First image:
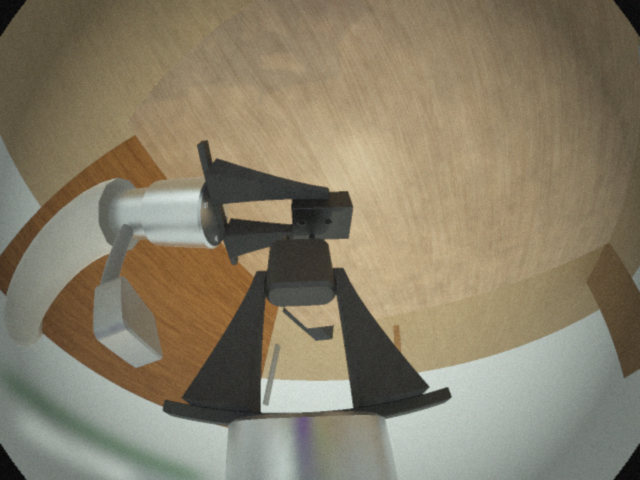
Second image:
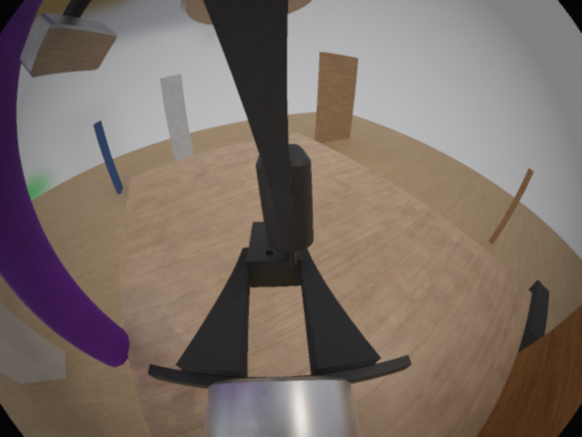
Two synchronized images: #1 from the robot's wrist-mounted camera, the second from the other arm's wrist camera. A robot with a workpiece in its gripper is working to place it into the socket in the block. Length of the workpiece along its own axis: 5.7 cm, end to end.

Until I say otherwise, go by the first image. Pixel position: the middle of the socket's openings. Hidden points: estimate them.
(315, 222)

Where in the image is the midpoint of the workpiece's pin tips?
(299, 236)

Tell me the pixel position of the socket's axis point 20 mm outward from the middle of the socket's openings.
(317, 241)

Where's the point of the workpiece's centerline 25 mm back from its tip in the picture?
(299, 258)

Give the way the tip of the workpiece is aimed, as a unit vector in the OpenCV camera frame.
[-0.08, -0.62, 0.78]

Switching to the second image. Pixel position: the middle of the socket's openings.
(269, 242)

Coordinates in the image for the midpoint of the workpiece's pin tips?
(291, 253)

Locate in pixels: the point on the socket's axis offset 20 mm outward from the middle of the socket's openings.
(268, 213)

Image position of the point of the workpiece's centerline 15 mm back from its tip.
(289, 231)

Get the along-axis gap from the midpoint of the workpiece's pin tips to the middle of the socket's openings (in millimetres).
0

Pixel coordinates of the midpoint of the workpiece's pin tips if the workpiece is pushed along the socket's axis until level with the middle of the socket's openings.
(291, 254)

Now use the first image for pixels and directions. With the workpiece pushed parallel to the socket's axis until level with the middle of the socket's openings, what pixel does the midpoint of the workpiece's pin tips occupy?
(299, 235)

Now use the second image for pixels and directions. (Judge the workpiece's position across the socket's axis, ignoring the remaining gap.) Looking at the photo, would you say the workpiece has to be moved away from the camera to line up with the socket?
Yes

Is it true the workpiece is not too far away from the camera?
Yes

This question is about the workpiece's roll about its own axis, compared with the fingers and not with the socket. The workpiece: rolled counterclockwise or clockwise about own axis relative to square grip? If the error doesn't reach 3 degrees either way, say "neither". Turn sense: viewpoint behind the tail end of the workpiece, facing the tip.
neither

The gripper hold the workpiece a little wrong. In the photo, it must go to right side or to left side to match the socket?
Left side

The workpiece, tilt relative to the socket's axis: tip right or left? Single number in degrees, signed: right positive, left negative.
5

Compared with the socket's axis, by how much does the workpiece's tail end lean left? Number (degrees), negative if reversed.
5

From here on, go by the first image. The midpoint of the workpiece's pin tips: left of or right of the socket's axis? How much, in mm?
12 mm left

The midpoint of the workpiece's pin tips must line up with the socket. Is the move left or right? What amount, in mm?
12 mm right
